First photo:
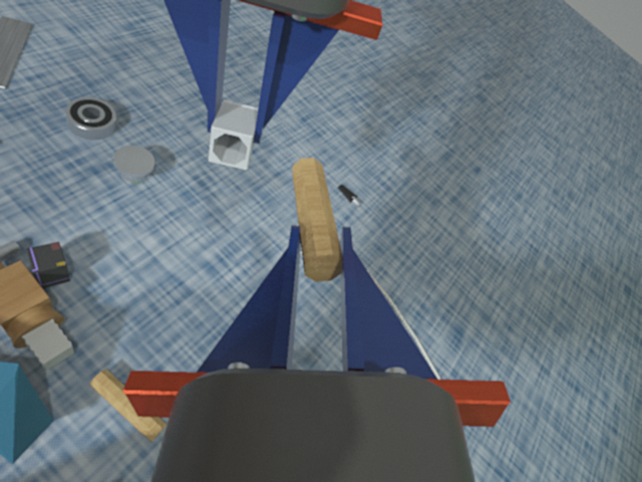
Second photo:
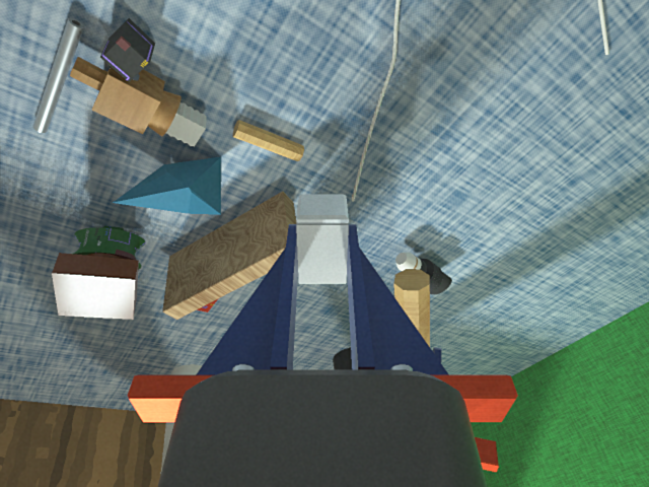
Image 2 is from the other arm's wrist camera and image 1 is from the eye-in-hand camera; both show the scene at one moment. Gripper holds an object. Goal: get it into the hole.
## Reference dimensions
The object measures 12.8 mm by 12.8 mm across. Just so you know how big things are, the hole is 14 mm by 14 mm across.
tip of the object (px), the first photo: [307, 170]
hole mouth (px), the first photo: [229, 149]
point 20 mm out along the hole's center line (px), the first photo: [220, 175]
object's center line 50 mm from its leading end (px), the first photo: [321, 255]
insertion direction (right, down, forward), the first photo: [0.02, -0.66, 0.75]
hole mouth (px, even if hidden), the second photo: [322, 269]
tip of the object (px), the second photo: [411, 279]
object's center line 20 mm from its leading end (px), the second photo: [413, 318]
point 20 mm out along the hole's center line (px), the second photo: [322, 310]
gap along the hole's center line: 4 mm
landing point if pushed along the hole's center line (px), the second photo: [413, 271]
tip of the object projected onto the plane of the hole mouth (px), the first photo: [307, 166]

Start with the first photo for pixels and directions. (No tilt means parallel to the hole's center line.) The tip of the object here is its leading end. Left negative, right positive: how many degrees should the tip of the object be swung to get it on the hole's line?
8°

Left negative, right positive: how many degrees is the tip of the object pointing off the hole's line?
-8°

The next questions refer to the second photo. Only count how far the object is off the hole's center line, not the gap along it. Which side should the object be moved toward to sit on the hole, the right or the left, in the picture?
left
